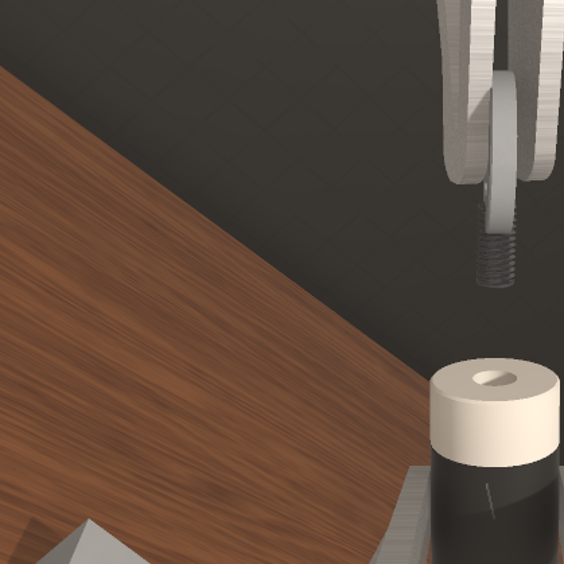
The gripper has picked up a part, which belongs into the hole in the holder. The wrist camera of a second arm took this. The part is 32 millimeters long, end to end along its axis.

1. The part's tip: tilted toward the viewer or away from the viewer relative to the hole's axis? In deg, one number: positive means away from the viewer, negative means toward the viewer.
3.8
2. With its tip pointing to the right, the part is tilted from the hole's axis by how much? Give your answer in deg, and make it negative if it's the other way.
-1.4
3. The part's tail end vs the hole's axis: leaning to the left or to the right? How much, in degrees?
right, 1.4°
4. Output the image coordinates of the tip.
(495, 282)
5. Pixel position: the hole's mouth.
(494, 378)
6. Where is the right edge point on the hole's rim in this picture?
(517, 378)
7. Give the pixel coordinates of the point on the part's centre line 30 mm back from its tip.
(500, 85)
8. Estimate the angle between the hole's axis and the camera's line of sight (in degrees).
70.5°
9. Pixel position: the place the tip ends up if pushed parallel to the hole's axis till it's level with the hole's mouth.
(495, 378)
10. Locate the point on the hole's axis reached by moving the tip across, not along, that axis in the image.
(494, 282)
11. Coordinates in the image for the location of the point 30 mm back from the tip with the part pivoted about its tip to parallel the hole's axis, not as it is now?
(495, 84)
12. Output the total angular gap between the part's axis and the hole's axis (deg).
4.1°
